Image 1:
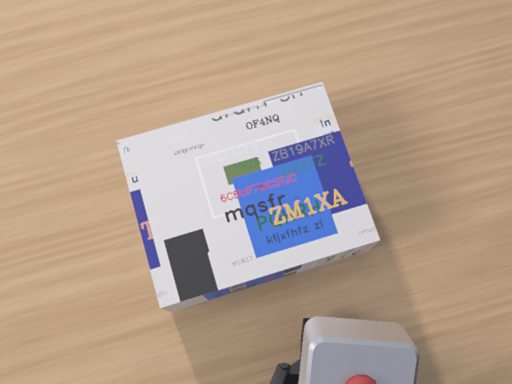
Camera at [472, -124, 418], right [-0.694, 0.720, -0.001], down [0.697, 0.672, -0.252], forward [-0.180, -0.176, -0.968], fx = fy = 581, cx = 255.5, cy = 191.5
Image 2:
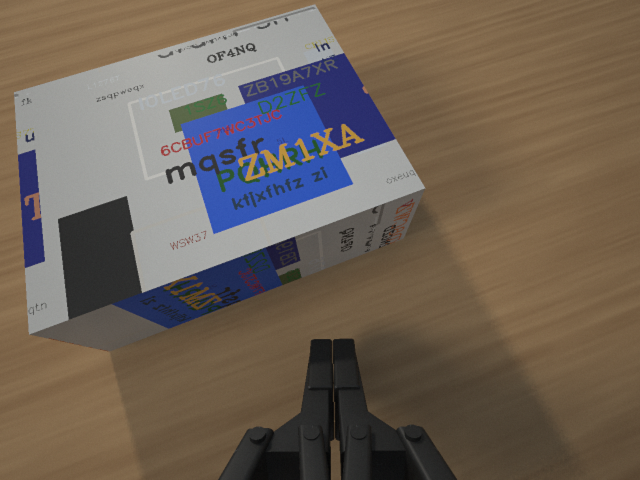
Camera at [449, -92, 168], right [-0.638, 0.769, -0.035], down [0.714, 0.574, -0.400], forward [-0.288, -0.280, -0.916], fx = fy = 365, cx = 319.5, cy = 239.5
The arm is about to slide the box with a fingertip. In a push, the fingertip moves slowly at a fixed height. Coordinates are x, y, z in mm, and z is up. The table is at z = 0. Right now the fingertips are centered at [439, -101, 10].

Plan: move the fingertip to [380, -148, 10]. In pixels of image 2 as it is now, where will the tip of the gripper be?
[334, 202]

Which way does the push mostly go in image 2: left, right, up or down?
up

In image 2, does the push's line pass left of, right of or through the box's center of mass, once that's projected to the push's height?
Right of it

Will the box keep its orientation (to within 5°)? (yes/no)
no

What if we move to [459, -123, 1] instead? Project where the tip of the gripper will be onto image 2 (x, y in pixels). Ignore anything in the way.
[265, 367]

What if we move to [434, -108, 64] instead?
[323, 312]
